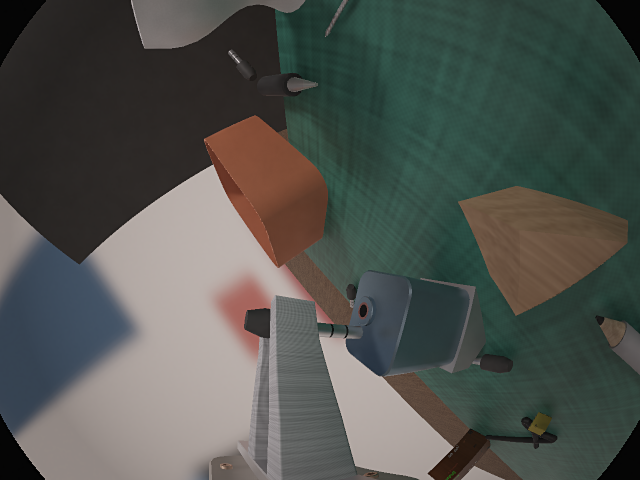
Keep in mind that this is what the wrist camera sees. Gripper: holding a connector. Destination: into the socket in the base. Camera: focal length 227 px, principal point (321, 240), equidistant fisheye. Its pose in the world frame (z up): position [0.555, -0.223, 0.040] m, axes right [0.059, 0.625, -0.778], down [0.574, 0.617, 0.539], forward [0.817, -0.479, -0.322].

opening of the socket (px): (363, 310)
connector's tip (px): (360, 332)
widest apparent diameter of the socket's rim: 13 px
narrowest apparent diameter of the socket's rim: 7 px
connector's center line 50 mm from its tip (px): (255, 321)
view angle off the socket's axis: 55°
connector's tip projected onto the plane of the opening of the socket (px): (367, 332)
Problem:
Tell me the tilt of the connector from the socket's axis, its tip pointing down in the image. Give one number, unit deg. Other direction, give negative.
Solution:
0
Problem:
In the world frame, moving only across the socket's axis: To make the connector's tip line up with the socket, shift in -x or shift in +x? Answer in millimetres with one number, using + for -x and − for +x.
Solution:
-2
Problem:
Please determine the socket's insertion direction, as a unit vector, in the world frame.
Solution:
[0.49, 0.53, -0.69]
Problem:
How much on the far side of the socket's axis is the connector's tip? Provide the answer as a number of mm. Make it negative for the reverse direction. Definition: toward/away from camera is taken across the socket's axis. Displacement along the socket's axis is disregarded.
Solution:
-6
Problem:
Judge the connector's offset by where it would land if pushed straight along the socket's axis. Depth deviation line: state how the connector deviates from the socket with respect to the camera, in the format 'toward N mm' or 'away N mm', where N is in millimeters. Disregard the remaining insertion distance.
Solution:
toward 6 mm
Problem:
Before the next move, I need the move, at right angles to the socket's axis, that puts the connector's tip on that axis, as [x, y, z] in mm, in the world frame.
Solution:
[1.8, -10.3, -6.7]
